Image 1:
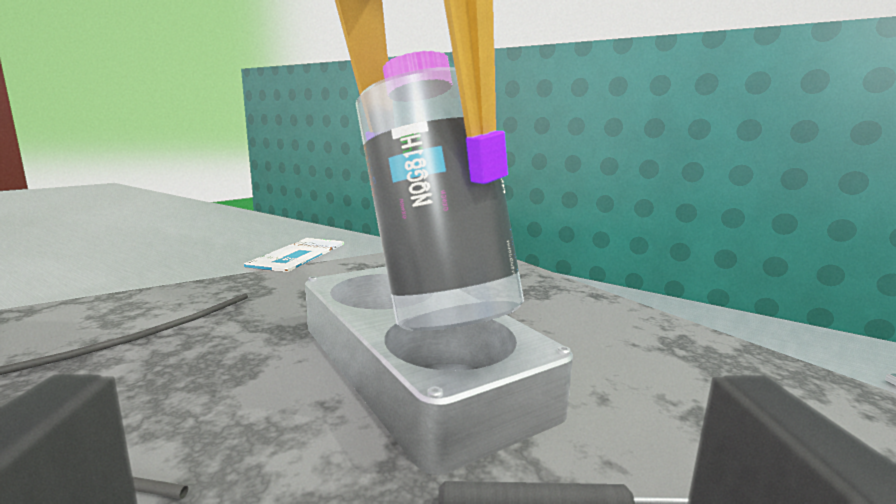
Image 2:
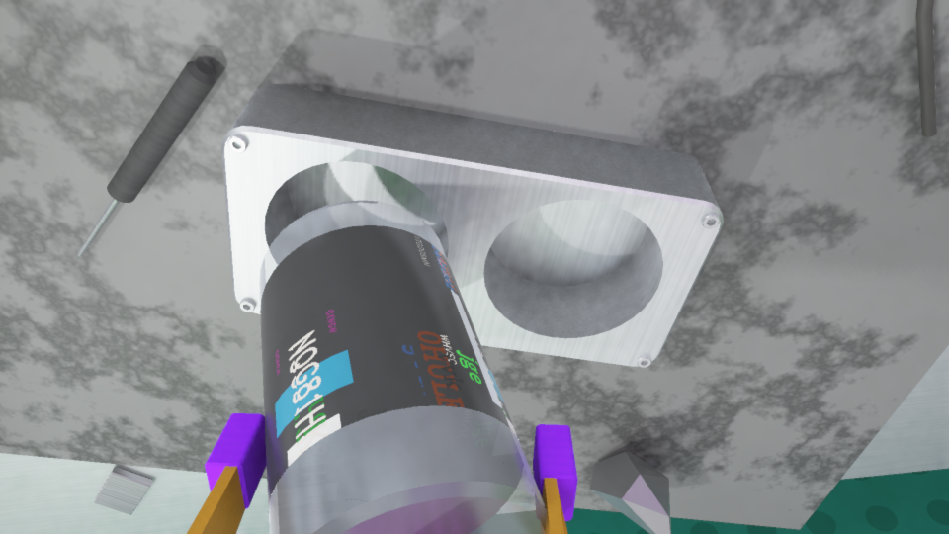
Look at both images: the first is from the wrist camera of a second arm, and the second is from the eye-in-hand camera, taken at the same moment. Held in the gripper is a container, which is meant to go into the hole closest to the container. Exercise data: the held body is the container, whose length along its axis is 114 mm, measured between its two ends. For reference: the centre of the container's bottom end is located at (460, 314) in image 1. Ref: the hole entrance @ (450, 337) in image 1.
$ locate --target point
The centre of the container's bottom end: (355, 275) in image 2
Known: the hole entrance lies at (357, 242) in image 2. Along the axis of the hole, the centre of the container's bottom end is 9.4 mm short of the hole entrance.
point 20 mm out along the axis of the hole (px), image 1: (451, 295)
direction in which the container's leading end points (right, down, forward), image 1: [0.18, 0.98, 0.04]
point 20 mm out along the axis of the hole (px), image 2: (346, 281)
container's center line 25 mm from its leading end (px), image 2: (366, 327)
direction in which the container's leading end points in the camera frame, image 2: [-0.27, -0.60, 0.75]
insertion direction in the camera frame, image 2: [0.02, -0.63, 0.78]
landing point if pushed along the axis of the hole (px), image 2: (360, 257)
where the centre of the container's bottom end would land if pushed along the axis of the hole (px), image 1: (460, 333)
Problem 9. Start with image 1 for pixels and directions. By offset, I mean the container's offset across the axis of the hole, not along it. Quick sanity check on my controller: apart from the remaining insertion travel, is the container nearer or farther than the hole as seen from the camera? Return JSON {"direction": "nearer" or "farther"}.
{"direction": "farther"}
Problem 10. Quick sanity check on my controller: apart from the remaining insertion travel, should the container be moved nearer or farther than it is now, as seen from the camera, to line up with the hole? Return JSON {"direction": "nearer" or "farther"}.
{"direction": "nearer"}
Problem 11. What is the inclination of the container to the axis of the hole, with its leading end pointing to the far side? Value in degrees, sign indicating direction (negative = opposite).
-13
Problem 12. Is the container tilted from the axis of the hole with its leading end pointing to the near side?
yes
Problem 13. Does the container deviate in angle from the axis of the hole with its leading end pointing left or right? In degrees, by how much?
right, 12°
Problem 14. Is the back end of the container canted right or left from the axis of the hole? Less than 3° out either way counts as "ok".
left
